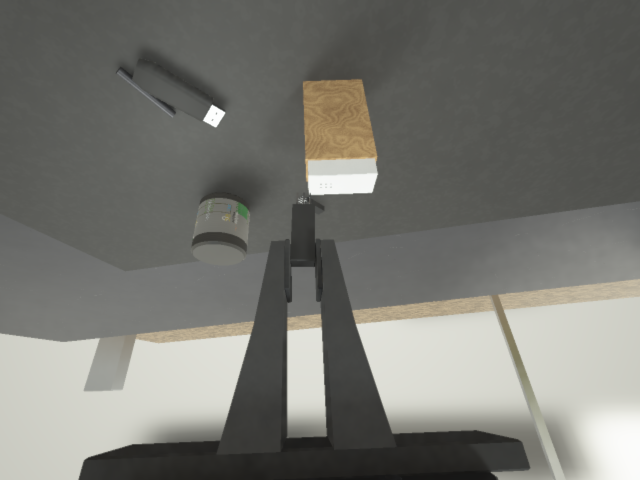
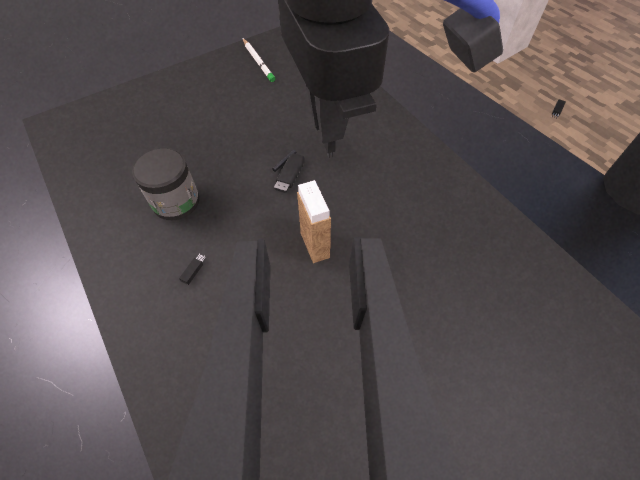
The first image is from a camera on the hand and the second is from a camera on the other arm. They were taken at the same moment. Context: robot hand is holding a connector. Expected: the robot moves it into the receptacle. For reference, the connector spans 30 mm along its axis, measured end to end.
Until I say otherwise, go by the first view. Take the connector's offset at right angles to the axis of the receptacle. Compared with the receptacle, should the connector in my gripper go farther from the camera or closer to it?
It should go farther from the camera.
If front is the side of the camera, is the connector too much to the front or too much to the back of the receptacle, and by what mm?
Too much to the front, 22.1 mm.
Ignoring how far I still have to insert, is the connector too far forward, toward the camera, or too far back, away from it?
It's too far forward.
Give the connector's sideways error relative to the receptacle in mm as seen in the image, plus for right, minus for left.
-10.2 mm
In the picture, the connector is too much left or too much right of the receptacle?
Too much left
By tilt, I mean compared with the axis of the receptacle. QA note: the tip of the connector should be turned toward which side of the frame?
Left
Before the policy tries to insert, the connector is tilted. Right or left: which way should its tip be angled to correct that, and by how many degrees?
Left, 2 degrees
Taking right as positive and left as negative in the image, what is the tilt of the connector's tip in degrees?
2°
